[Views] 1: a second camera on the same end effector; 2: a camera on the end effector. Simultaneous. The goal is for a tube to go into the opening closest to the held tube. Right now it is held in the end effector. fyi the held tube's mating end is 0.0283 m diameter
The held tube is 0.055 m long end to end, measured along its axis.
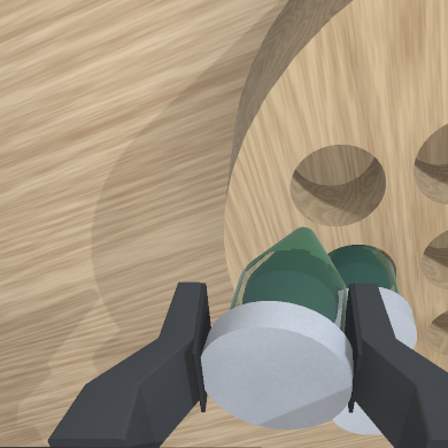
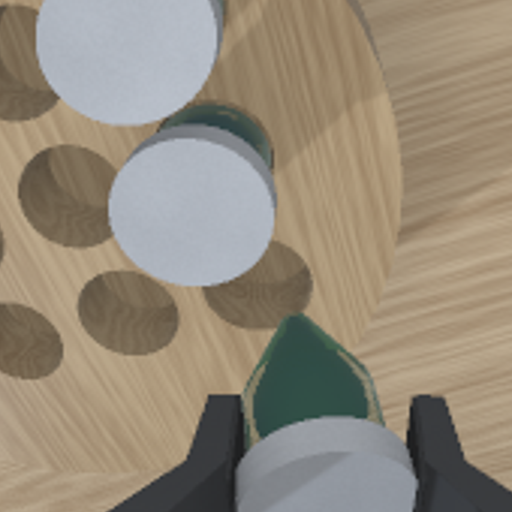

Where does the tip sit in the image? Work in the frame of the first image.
(304, 237)

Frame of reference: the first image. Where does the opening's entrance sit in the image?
(337, 187)

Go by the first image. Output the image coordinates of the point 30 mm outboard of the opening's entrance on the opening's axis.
(345, 249)

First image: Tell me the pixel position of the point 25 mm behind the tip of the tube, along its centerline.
(292, 293)

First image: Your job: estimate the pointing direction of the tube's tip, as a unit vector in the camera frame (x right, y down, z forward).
[0.15, -0.67, 0.73]

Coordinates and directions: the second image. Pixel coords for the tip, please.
(295, 323)

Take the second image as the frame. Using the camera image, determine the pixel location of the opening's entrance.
(256, 286)

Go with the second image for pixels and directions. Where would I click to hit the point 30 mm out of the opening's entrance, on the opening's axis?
(246, 357)

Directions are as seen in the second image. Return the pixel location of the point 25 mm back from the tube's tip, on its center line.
(308, 397)

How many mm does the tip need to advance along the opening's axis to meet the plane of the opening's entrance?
21.0 mm

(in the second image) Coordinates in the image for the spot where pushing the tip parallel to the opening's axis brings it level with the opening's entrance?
(298, 276)

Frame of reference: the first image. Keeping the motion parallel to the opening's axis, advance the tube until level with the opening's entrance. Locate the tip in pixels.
(302, 195)

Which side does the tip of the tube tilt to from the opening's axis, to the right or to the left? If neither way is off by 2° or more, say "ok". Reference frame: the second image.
left

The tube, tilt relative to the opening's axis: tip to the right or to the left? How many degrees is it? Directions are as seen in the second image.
9° left

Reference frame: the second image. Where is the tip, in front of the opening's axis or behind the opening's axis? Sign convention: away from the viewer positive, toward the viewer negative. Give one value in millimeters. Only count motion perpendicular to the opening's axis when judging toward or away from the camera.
-4.4

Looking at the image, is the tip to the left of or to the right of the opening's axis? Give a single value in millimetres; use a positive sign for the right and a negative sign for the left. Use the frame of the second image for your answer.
10.6

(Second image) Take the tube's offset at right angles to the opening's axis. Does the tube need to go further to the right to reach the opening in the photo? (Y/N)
N

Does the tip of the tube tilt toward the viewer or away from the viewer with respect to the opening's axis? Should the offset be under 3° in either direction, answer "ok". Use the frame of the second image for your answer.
ok

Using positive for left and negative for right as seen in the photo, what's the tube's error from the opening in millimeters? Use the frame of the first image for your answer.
+11.4 mm

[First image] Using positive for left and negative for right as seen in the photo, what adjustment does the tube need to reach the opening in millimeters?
-11.4 mm
